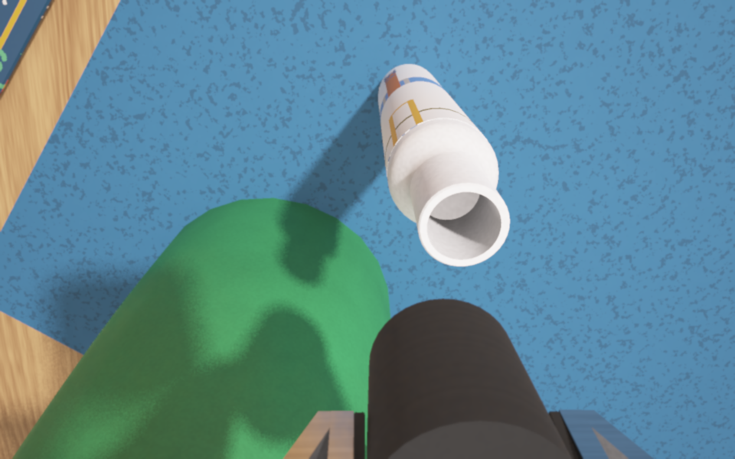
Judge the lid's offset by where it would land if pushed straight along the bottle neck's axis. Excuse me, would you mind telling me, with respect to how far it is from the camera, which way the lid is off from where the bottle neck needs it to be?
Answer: Too far from the camera
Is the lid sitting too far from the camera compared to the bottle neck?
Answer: Yes
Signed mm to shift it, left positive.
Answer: -8.1 mm
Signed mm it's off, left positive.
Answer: 8.1 mm
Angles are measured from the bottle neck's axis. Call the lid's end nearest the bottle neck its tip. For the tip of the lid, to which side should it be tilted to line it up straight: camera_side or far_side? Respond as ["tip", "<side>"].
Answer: ["tip", "camera_side"]
